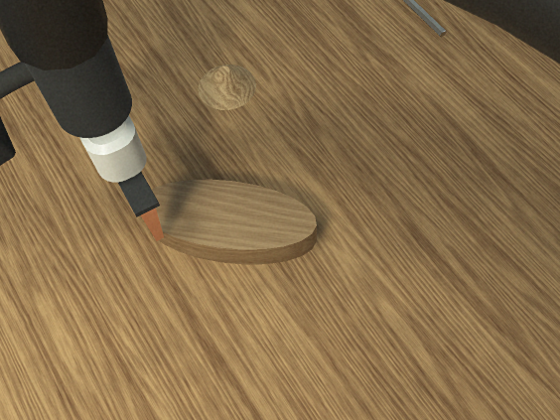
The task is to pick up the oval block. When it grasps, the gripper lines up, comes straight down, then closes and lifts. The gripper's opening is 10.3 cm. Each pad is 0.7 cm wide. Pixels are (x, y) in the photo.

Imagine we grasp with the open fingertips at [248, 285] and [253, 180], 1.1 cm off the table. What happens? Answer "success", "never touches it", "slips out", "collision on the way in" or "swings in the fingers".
success
